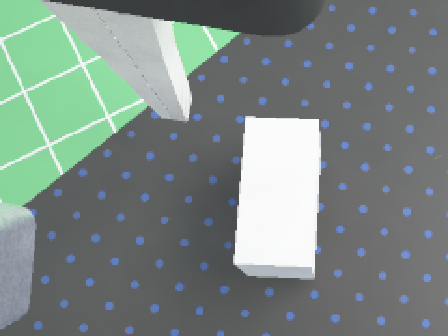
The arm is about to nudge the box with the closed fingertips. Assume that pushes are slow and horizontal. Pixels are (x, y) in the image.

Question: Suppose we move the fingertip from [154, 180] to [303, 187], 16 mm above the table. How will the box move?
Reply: It slides, and turns clockwise by about 40° (seen from above).

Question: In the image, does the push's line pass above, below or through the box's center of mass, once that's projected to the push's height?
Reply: Above it

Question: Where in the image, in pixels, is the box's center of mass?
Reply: [281, 202]
